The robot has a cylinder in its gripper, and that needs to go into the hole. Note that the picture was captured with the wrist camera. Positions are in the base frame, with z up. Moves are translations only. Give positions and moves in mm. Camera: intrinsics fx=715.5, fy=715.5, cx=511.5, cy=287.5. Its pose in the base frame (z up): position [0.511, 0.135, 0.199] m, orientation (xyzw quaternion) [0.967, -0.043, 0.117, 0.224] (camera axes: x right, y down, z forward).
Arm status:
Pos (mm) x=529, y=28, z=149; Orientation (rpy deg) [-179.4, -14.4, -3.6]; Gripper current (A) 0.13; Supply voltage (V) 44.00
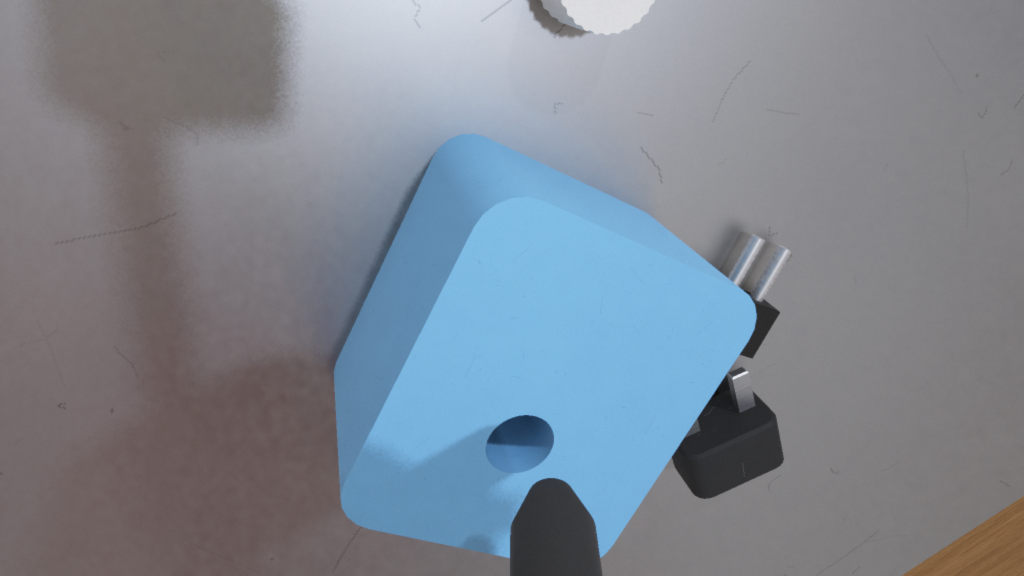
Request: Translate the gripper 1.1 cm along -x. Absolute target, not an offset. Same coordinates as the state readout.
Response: x=518, y=28, z=149
